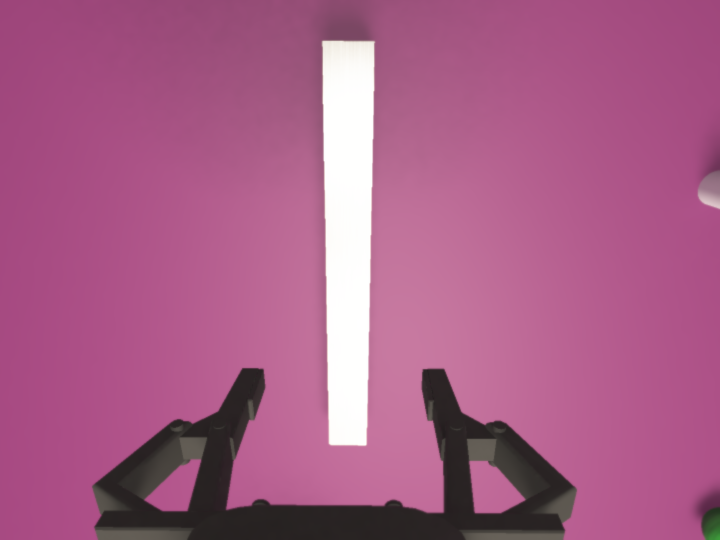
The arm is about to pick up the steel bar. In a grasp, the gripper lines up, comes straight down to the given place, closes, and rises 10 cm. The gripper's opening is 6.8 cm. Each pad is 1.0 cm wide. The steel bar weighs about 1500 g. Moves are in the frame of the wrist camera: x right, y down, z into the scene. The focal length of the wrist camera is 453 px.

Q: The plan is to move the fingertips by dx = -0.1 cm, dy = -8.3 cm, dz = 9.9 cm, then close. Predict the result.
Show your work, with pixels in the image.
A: Open fingertips: (295, 214) and (399, 213)
Their height above the table: 1.3 cm
Way in: clear.
The fingers overlap it by 1.3 cm from their tips.
Width at the pads: 2.8 cm
Once gripped, the pads press on it head-on.
Weight: about 1500 g
Center of mass: (348, 271), 4.0 cm horizontally from the middle of where it's gripped
That's more twist than the pads can resist.
Answer: It swings in the fingers, since they grip too far from its center of mass.
